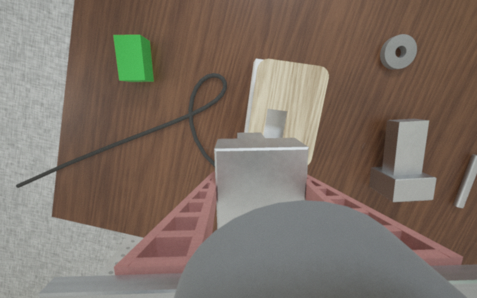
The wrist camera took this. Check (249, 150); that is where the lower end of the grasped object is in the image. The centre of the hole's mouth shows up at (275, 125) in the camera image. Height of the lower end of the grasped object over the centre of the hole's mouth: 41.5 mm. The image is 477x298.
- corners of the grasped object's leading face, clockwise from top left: (237, 132), (260, 132), (260, 168), (237, 168)
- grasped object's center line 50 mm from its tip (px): (253, 166)
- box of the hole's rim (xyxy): [262, 108, 287, 142]
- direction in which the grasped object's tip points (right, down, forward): [-0.02, -0.23, 0.97]
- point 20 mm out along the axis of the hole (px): (278, 128)
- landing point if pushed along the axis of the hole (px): (246, 142)
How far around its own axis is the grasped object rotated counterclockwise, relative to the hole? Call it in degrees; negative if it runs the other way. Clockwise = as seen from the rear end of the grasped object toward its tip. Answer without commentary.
8
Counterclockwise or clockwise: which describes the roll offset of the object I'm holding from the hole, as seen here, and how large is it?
Counterclockwise, 8°.
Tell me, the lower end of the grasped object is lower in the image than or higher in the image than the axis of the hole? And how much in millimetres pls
lower, 19 mm
